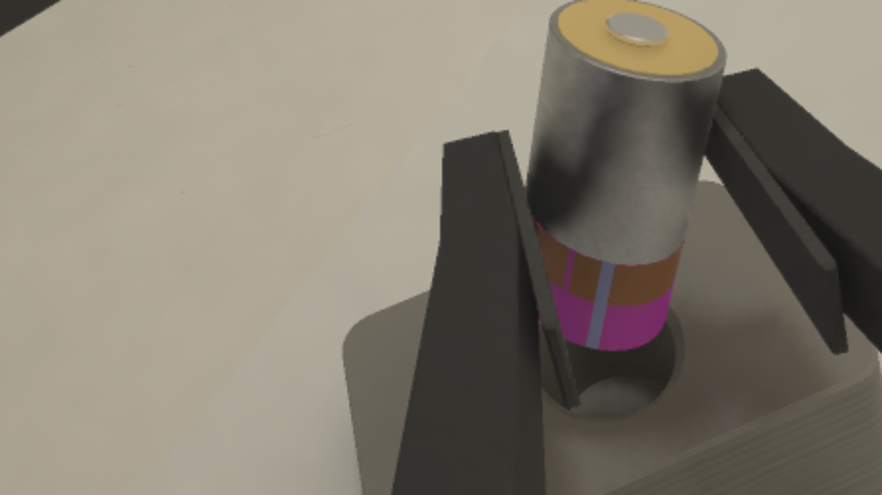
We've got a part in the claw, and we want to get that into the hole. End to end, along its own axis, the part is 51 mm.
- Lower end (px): [587, 287]
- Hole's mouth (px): [598, 340]
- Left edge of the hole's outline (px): [529, 357]
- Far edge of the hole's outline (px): [580, 284]
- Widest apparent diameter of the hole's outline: 145 px
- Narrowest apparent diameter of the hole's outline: 129 px
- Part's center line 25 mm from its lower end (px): [610, 168]
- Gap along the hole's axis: 18 mm
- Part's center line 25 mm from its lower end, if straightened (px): [552, 175]
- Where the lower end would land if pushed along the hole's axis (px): [610, 358]

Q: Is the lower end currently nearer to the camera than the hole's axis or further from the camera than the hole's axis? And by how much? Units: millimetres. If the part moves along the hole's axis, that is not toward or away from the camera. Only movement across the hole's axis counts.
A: 4 mm nearer

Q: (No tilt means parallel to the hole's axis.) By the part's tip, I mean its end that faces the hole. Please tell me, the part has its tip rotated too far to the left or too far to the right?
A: Too far to the left.

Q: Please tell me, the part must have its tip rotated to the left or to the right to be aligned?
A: To the right.
